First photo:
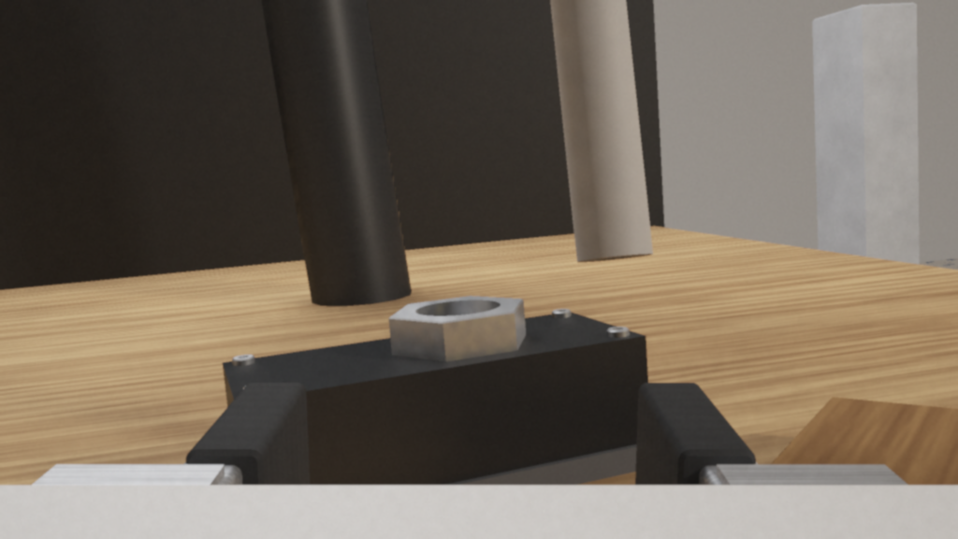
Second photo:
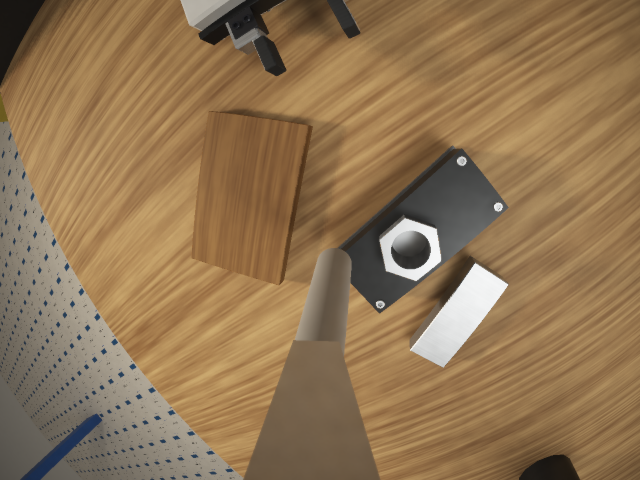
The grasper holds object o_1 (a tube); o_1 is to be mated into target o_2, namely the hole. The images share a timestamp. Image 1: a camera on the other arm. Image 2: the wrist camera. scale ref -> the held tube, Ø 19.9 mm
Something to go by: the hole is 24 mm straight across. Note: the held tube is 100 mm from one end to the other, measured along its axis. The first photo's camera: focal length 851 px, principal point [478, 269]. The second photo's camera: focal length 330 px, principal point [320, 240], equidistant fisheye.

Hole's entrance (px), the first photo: [457, 307]
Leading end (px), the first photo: [614, 258]
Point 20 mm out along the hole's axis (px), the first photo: [452, 236]
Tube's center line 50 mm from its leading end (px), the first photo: [595, 72]
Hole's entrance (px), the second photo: [411, 250]
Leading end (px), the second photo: [334, 263]
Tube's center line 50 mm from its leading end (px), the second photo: [325, 315]
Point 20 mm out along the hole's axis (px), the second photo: [412, 260]
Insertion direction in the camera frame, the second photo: [0.21, -0.25, 0.95]
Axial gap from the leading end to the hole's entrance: 12 mm
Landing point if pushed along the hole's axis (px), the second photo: [337, 257]
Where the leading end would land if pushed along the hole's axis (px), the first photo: [617, 302]
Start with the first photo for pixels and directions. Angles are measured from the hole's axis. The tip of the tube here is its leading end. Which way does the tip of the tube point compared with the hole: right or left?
Right
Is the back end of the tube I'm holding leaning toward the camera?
No.
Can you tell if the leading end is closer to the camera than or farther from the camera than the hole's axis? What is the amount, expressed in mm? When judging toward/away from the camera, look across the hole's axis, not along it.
Closer, 9 mm
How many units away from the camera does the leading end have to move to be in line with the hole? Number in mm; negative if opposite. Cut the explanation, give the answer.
9
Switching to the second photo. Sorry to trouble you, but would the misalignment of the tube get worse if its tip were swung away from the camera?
No
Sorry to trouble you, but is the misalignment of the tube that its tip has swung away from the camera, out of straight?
No
